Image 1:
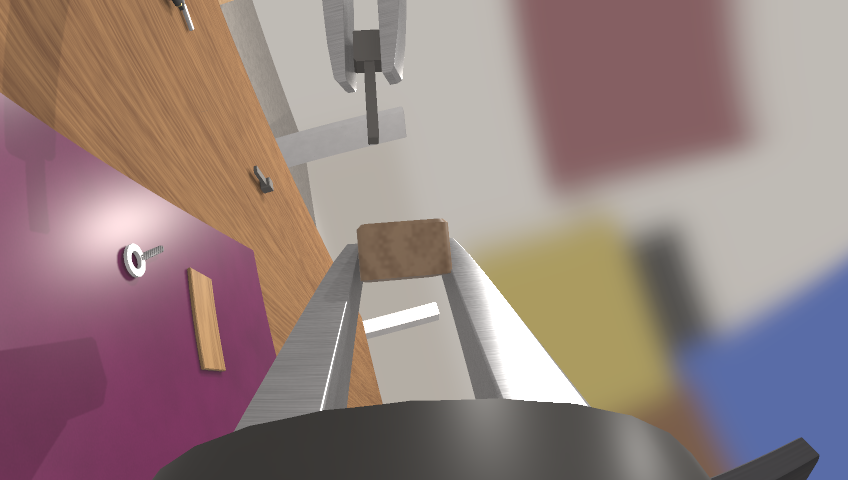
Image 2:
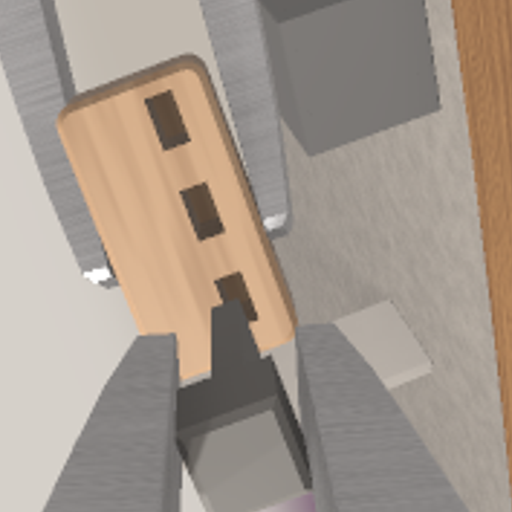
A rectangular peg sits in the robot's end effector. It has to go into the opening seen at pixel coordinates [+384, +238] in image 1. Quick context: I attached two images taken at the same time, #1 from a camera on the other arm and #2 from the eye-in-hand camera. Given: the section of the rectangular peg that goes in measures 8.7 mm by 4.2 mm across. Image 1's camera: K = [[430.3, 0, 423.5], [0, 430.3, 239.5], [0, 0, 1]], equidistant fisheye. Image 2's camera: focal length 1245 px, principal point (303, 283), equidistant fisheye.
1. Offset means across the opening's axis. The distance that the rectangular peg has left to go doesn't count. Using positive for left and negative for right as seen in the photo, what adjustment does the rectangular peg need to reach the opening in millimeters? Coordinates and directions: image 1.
-1.3 mm
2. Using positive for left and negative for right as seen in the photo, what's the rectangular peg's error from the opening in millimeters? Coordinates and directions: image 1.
+1.3 mm
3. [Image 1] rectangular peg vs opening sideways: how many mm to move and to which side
1.3 mm, right
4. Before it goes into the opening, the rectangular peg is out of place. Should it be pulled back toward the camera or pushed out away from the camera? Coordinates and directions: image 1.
Pushed out
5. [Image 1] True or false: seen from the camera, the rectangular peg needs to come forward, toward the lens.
False
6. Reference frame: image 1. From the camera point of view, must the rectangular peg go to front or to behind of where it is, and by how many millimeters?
To behind, 6.6 mm
